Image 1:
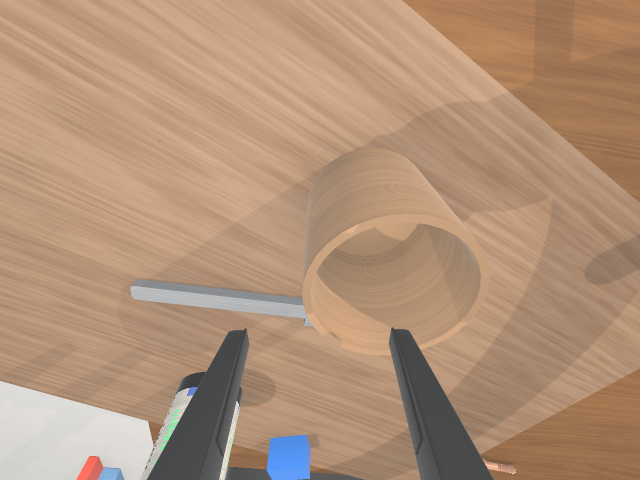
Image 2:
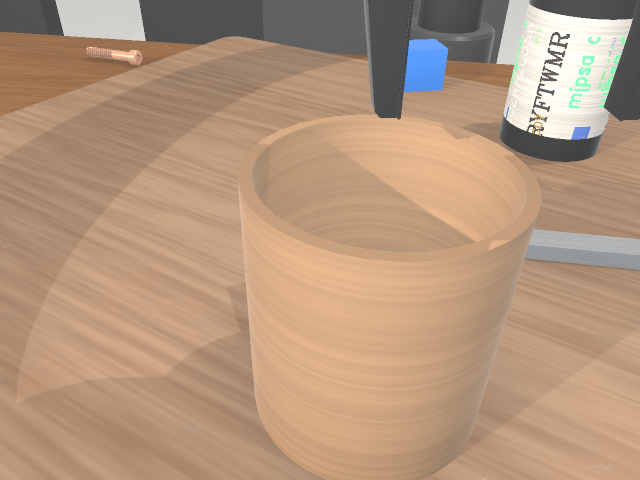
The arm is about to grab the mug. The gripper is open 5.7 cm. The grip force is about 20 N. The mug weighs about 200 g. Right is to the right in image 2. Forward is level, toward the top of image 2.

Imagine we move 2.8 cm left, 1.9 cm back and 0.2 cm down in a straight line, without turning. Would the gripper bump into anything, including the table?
No
